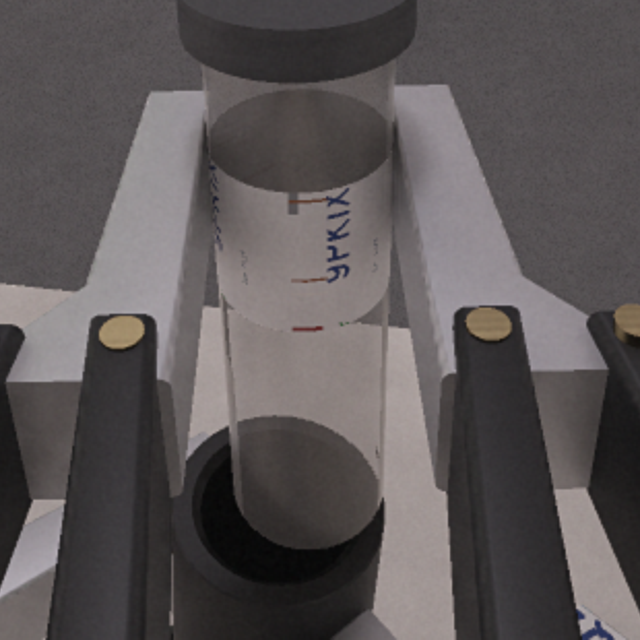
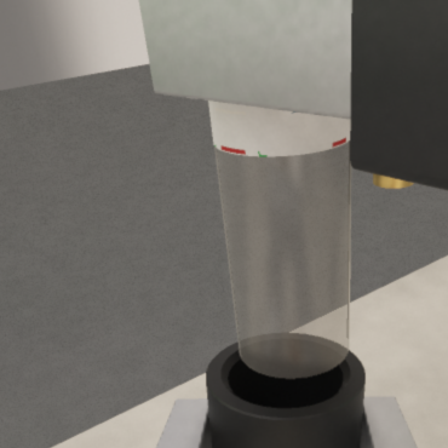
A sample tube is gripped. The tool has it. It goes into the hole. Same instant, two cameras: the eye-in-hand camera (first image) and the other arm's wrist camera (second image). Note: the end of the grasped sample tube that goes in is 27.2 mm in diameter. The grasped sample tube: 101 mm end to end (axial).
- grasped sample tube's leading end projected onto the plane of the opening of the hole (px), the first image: (307, 493)
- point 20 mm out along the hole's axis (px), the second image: (285, 294)
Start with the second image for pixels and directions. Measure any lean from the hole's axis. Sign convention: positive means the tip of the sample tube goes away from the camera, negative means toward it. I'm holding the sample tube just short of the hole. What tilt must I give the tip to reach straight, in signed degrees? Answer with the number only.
-3
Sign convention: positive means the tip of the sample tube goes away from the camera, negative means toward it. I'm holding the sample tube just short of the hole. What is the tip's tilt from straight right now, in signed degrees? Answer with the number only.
3
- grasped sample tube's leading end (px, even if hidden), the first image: (308, 482)
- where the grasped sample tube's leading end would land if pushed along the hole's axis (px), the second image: (294, 358)
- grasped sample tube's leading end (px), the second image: (294, 348)
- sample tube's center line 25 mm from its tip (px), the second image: (289, 254)
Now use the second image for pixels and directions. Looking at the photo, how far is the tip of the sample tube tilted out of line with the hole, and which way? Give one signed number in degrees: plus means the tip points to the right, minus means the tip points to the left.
3°
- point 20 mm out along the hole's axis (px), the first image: (283, 423)
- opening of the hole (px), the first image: (278, 501)
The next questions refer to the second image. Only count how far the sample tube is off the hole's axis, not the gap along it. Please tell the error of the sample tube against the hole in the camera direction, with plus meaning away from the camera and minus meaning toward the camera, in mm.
+5 mm
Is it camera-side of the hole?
No.
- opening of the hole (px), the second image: (285, 370)
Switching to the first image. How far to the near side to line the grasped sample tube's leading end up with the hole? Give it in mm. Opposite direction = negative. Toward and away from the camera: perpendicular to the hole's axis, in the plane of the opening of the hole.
+2
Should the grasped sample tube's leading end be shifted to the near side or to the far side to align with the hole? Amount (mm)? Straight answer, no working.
2 mm to the near side
